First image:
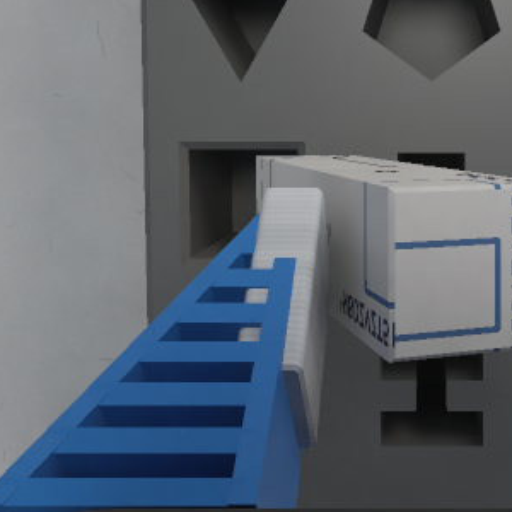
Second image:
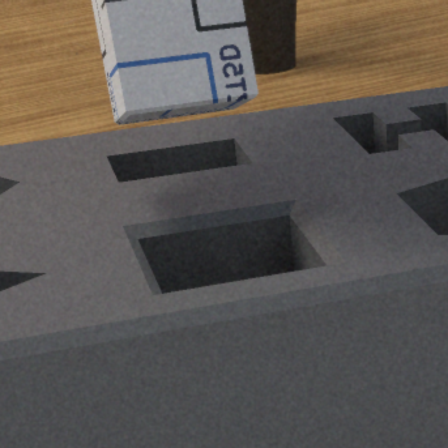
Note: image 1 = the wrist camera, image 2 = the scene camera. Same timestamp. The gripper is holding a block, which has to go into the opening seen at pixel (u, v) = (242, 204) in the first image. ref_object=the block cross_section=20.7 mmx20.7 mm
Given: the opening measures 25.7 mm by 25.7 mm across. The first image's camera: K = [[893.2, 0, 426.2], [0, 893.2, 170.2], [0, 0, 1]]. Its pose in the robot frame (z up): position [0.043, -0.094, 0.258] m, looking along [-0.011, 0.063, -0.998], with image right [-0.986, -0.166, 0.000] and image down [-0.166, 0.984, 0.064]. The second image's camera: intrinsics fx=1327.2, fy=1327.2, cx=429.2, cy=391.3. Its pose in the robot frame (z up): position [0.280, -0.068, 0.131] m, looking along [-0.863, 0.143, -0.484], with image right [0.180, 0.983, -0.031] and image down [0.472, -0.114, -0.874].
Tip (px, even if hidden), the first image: (304, 203)
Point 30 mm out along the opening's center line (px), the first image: (211, 220)
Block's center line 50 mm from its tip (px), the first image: (373, 231)
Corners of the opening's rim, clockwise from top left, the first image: (186, 149), (297, 149), (298, 259), (188, 259)
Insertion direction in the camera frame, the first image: [0.00, -0.06, 1.00]
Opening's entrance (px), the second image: (230, 243)
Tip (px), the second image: (184, 112)
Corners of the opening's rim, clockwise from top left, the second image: (136, 228), (288, 204), (330, 260), (163, 288)
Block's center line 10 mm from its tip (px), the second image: (173, 49)
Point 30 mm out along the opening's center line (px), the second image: (209, 54)
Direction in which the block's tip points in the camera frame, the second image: [0.15, 0.97, 0.16]
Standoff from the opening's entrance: 17 mm
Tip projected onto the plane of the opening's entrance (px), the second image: (196, 210)
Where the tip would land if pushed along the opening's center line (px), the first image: (314, 196)
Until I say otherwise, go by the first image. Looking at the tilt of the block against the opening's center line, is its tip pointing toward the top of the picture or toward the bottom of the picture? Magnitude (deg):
0°
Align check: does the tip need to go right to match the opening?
No
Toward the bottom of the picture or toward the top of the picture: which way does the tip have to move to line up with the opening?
Down
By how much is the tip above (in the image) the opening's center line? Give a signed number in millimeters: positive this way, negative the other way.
+2
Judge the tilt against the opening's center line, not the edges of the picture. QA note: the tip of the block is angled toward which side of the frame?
Left
